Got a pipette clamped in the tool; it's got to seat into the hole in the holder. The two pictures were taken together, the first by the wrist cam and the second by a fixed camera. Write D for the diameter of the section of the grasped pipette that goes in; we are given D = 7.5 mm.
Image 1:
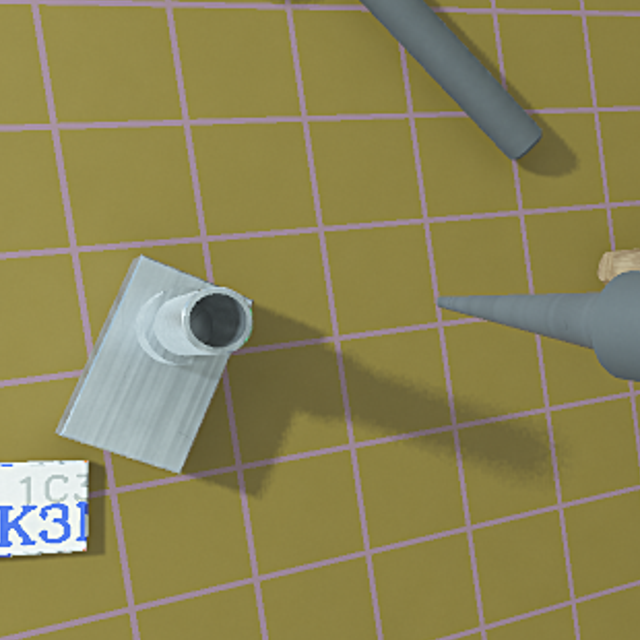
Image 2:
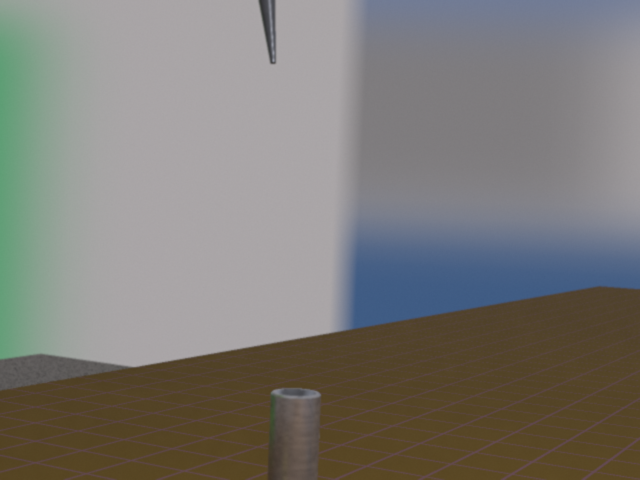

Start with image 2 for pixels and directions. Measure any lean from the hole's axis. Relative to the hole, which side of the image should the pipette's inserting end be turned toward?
Left
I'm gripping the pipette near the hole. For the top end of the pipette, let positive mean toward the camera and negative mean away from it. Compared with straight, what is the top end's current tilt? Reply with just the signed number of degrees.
-14.9
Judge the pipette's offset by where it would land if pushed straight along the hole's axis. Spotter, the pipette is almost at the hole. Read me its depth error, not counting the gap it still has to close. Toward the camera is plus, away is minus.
-8.1 mm
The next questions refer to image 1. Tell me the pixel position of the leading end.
(440, 302)
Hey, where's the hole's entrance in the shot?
(218, 320)
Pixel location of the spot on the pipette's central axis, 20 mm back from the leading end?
(538, 314)
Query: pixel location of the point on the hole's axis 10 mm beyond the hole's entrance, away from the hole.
(228, 318)
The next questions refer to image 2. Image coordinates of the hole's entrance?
(295, 392)
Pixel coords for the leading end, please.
(273, 63)
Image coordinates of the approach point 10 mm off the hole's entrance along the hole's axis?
(297, 354)
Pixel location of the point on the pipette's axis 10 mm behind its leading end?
(269, 27)
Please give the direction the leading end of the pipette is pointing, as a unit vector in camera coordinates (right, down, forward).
[0.10, 0.97, -0.21]
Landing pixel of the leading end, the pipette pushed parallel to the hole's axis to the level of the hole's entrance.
(260, 385)
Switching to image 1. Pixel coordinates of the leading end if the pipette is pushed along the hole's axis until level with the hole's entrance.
(285, 322)
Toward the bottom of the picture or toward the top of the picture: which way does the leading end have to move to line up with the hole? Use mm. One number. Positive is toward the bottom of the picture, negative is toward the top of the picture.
0.0
